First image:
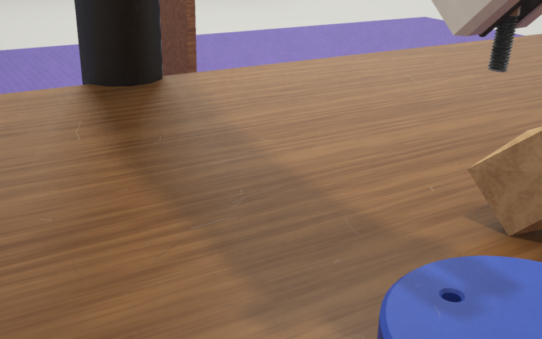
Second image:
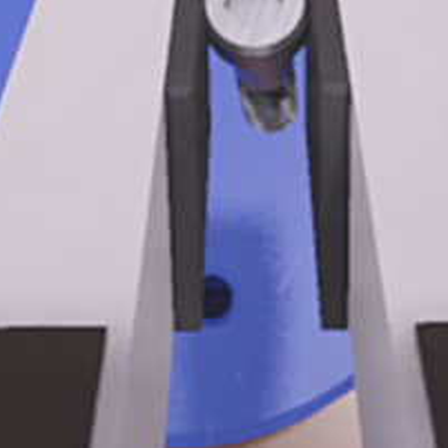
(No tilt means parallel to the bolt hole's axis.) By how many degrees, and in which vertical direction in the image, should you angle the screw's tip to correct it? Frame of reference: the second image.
2° up
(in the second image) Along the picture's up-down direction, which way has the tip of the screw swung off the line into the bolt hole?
Downward
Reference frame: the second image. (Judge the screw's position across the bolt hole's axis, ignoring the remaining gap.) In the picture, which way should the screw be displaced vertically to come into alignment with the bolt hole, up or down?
Down
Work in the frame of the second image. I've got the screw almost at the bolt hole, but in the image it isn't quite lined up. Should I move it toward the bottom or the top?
bottom
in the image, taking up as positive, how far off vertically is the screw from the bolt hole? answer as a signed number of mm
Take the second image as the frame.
+8 mm
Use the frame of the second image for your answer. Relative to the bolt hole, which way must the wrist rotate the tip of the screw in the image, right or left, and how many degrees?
Left, 3 degrees
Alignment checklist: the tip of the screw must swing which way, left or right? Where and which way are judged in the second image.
left
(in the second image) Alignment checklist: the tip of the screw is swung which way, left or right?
right
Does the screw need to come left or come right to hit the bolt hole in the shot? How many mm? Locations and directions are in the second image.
Left, 8 mm
